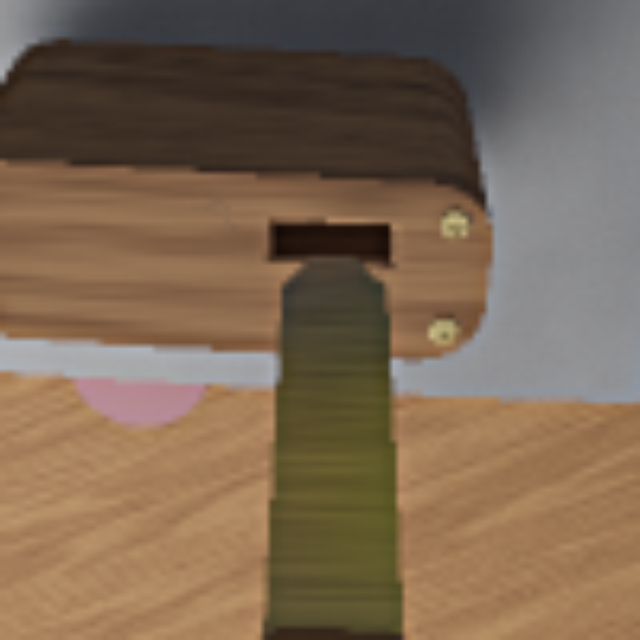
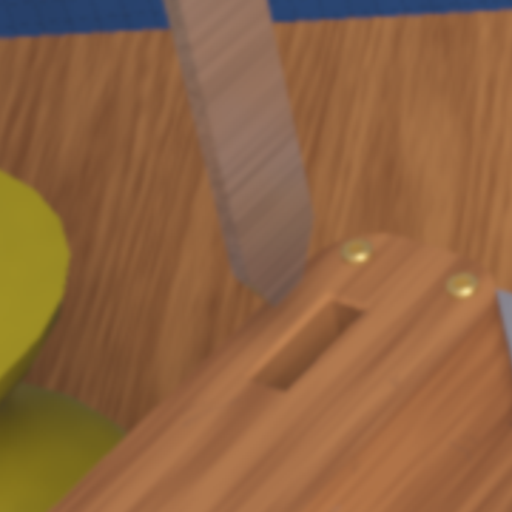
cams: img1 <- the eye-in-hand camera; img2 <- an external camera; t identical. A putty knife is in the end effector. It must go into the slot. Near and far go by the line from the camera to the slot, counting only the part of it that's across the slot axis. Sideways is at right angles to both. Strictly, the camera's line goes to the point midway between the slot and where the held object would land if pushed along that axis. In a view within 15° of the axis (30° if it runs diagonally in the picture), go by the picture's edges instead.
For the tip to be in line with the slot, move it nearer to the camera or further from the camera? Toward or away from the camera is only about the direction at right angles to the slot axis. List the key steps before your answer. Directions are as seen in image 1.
Image 1: tip at (334, 260), slot at (332, 242)
Image 2: tip at (285, 292), slot at (307, 340)
Let g be the gap along the axis, d the offset away from image 1's camera, and s the offset to the right in image 1
s ≈ 0.2 mm
In image 1 it looks 2.3 mm out along the axis: 0.46 g + 0.89 d = 2.3
In image 2 it looks 6.6 mm out along the axis: 0.76 g - 0.46 d + 0.46 s = 6.6
Solving: g = 7.7 mm, d = -1.4 mm
Answer: further

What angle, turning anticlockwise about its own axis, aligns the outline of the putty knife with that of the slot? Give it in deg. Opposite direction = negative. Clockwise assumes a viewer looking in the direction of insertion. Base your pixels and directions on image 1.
-1

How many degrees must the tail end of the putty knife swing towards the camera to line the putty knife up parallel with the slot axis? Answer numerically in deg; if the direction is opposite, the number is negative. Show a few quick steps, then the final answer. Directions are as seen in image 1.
If it were straight, the putty knife would be seen about 28° from end-on
It's seen about 32° from end-on
Its tail end leans 32 - 28 = 4° further from the camera, so its tip points nearer to the camera
Answer: +4

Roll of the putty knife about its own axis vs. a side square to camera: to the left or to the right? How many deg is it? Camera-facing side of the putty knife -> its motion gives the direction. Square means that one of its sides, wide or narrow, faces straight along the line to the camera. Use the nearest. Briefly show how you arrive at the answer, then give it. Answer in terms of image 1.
Across its tip, its midline runs from (313, 259) to (355, 261)
Square to the camera, that would run from (313, 260) to (355, 260)
So it's rolled about 2° to the right
Answer: right, 2 degrees

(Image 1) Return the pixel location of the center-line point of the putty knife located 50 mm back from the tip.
(333, 517)

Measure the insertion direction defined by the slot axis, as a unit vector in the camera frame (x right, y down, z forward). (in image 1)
[0.01, -0.43, 0.90]

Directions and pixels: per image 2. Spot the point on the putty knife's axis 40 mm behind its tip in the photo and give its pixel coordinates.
(226, 41)

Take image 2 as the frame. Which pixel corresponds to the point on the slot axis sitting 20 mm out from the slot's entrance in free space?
(271, 221)

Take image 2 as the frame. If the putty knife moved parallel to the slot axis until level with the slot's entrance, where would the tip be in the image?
(298, 336)

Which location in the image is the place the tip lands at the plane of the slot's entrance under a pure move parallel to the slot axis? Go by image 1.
(334, 233)

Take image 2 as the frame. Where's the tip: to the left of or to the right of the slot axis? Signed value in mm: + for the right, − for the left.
-0.8

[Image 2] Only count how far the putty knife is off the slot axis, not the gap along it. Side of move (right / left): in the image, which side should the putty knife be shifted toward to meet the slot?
Right

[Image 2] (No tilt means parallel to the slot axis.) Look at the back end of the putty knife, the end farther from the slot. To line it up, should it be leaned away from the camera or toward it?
Away
